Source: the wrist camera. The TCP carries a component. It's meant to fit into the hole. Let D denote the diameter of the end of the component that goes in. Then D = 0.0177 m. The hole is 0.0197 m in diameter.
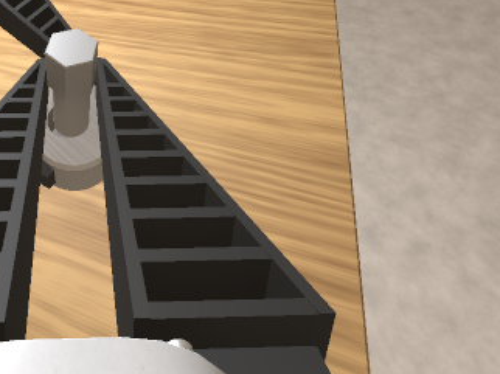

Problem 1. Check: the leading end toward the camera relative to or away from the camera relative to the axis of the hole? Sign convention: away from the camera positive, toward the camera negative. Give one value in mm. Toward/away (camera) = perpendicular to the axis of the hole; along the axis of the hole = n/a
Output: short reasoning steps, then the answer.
Leading end at [71, 121], hole at [66, 119]
Gap along the axis ≈ 4.0 mm
Pushed straight in, it lands at [71, 124]
Its miss has a component of 5.9 px toward the camera
Scale that way ≈ 1.84 px/mm
Offset = 5.9 / 1.84 = 3.2 mm
So: -3.2
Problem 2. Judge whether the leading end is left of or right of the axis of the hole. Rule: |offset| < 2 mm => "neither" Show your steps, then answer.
Leading end at [71, 121], hole at [66, 119]
Gap along the axis ≈ 4.0 mm
Pushed straight in, it lands at [71, 124]
Its miss has a component of 5.3 px right
Scale that way ≈ 1.95 px/mm
Offset = 5.3 / 1.95 = 2.7 mm
So: right
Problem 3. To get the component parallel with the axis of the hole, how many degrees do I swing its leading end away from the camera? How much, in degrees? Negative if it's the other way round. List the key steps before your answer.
If it were straight, the component would be seen about 25° from end-on
It's seen about 34° from end-on
Its rear end leans 34 - 25 = 9° away from the camera, so its leading end points toward the camera
So: 9
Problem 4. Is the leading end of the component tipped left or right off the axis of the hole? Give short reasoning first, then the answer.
Leading end at [71, 121]
50 mm back along its center line: [71, 53]
If it were straight, that would be at [68, 68]
The difference has a component of 4.1 px right
At about 2.38 px/mm, that's 4.1 / 2.38 = 1.7 mm
Its rear end leans asin(1.7 / 50) = 2° that way, so its leading end points left
So: left
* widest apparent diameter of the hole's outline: 38 px
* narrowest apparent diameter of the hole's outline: 35 px
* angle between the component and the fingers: 67°
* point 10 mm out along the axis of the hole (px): [65, 110]
